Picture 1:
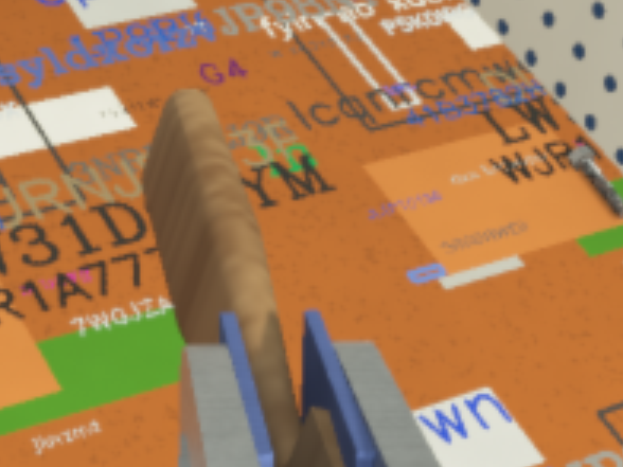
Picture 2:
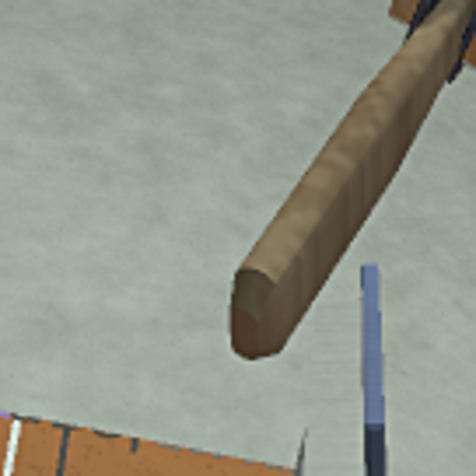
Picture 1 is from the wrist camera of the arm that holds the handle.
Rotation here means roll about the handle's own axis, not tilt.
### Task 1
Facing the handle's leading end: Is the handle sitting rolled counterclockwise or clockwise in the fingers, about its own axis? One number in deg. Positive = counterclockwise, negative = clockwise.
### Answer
+17
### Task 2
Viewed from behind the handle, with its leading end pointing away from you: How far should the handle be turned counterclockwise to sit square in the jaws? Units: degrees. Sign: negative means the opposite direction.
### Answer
+17
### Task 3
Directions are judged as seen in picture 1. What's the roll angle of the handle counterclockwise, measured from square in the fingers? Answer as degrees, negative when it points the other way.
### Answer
-17
